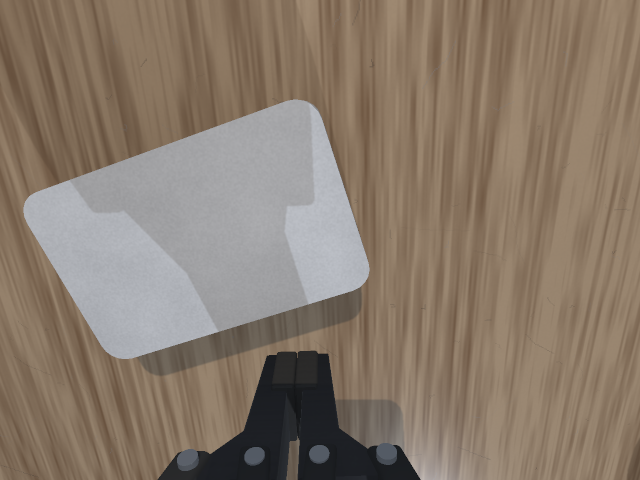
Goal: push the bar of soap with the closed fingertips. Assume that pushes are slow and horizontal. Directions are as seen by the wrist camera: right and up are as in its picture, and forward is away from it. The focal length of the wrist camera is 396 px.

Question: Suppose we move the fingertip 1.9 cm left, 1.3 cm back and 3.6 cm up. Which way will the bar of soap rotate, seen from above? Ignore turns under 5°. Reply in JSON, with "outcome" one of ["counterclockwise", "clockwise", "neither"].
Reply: {"outcome": "neither"}

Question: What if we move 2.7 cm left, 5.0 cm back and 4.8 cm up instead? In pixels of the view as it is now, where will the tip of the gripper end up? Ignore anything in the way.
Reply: (157, 226)

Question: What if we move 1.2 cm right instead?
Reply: (333, 376)
